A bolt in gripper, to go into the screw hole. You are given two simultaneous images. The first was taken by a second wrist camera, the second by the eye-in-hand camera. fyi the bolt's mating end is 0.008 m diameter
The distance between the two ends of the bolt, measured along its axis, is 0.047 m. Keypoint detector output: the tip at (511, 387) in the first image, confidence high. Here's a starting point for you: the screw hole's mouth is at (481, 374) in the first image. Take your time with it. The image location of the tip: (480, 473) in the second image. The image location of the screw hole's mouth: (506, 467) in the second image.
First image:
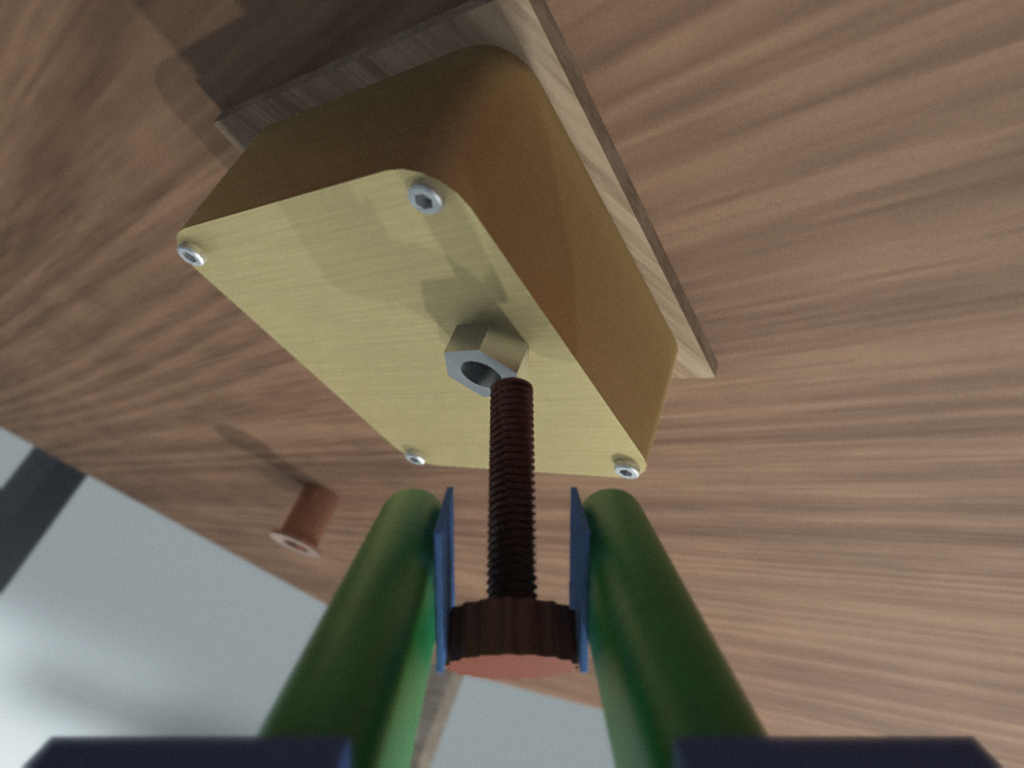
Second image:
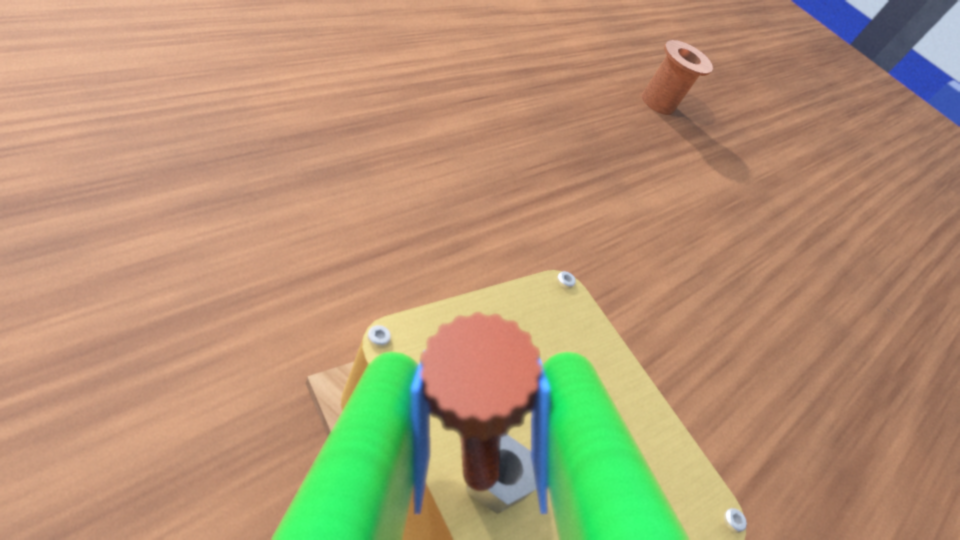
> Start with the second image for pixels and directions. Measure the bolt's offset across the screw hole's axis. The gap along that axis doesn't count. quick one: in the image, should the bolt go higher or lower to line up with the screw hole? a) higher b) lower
a
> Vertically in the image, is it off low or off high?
Low
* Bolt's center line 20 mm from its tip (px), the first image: (511, 491)
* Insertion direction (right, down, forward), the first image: [0.33, -0.81, 0.49]
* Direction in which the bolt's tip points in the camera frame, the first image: [0.00, -0.85, 0.53]
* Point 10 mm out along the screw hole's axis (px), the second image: (523, 449)
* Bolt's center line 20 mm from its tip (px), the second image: (480, 435)
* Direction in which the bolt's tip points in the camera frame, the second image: [0.00, 0.64, 0.77]
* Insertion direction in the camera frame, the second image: [-0.33, 0.62, 0.71]
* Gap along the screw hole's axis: 3 mm
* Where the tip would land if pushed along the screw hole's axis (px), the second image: (476, 478)
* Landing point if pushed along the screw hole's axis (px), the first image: (517, 375)
